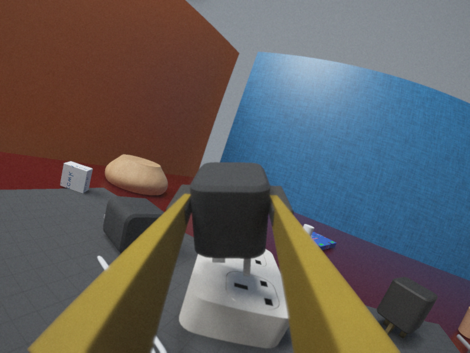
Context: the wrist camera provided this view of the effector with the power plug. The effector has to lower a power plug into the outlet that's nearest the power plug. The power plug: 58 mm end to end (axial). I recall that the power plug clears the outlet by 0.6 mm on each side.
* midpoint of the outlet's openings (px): x=252, y=289
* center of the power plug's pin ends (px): x=230, y=261
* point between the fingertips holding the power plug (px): x=231, y=192
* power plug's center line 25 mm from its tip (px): x=230, y=227
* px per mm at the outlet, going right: 1.6
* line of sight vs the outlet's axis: 60.9°
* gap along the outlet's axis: 12.3 mm
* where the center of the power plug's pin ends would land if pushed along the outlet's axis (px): x=224, y=277

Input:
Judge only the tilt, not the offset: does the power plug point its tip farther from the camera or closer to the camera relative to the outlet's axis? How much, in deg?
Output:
16.5° farther

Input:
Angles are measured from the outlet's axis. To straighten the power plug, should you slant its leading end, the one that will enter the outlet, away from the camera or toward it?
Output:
toward

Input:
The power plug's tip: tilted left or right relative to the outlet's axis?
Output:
right
